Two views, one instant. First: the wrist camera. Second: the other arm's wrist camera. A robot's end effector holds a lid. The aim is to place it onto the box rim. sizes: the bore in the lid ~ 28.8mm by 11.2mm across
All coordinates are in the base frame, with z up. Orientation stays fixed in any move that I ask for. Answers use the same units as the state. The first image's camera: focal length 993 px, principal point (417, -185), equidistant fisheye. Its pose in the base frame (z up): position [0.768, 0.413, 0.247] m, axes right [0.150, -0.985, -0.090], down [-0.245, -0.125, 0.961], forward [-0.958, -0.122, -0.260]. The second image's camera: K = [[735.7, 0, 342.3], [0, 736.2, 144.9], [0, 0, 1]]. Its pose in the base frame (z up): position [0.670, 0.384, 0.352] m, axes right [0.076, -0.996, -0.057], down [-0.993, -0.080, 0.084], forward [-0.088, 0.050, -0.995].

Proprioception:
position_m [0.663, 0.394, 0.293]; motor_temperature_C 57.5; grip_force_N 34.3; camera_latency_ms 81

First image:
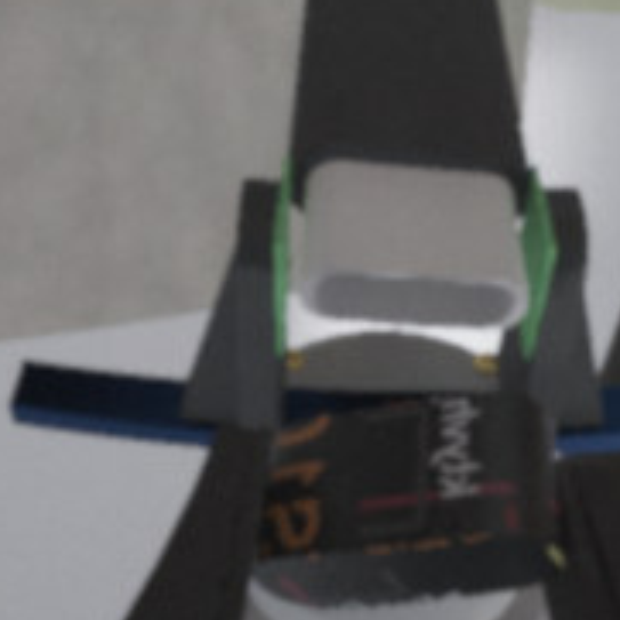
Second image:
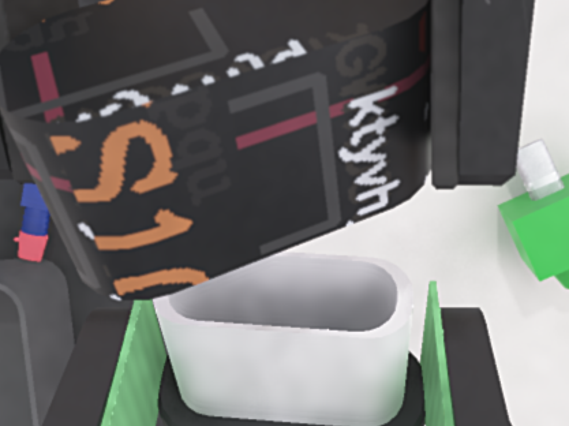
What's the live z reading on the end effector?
0.293
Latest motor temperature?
57.5 C
